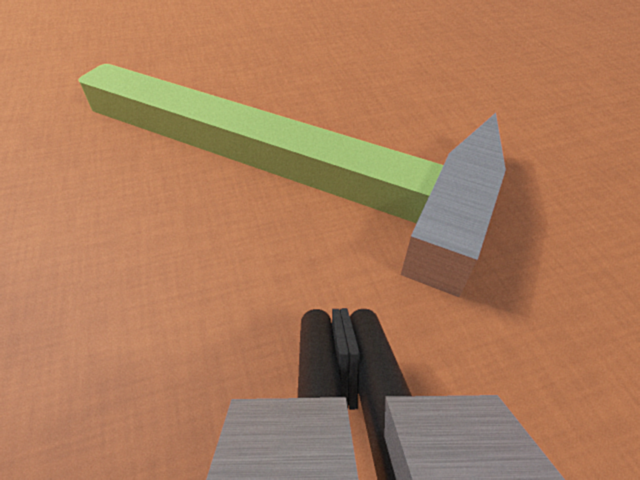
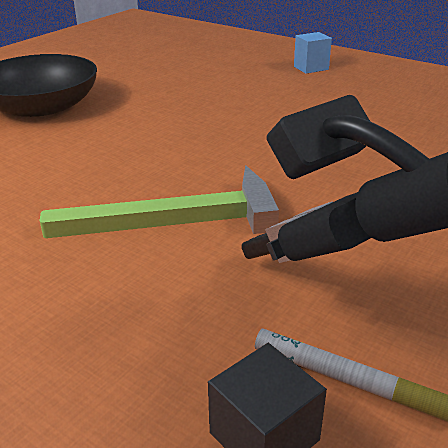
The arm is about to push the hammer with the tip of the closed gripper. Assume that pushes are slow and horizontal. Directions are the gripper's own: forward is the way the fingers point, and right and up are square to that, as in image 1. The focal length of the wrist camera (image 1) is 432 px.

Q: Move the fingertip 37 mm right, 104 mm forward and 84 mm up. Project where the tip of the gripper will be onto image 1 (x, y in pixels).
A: (397, 102)

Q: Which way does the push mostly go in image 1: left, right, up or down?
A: up

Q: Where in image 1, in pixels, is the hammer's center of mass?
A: (430, 194)

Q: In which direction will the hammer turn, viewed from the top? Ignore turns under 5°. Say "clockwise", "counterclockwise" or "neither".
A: clockwise
